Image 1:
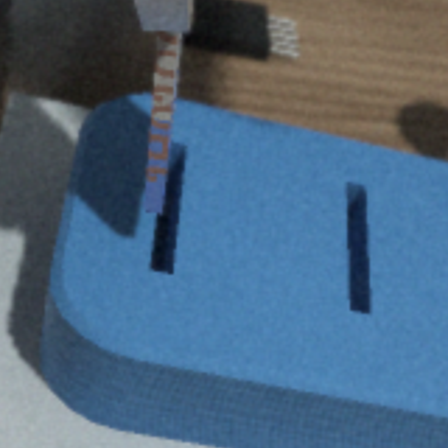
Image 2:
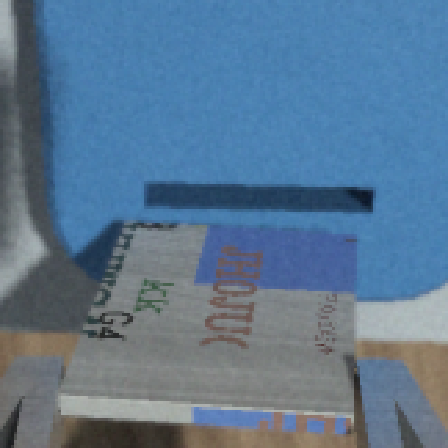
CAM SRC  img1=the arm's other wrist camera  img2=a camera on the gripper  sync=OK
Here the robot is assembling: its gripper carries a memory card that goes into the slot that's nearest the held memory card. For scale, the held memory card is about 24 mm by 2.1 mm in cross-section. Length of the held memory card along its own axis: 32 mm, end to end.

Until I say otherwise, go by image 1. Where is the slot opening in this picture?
[169, 204]
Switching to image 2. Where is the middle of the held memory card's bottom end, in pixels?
[240, 235]
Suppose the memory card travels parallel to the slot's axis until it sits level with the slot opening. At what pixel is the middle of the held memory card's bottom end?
[240, 217]
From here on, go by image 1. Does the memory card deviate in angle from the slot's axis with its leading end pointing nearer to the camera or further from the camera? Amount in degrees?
Nearer, 4°
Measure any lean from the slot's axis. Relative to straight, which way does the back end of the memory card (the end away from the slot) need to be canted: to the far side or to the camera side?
Camera side
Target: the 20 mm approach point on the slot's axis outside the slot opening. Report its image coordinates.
[200, 70]
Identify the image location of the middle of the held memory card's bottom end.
[160, 155]
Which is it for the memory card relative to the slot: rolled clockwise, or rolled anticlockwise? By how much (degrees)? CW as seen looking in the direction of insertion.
0°
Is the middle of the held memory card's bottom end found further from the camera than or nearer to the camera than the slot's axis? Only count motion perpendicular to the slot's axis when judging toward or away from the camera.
Further
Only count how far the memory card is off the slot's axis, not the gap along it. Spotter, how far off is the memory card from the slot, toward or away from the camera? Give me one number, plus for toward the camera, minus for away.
-1.8 mm
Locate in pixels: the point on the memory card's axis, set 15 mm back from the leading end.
[170, 42]
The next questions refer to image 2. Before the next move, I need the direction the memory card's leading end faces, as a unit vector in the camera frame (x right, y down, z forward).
[0.09, -0.56, 0.83]
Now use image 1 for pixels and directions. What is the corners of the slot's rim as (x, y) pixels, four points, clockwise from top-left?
[165, 140], [187, 145], [173, 274], [149, 269]
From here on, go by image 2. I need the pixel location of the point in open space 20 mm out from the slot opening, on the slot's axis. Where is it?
[260, 269]
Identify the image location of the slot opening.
[259, 197]
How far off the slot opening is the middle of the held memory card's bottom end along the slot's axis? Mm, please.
5.6 mm
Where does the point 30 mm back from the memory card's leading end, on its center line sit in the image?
[207, 401]
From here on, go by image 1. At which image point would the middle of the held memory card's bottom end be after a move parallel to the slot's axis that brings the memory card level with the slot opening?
[152, 190]
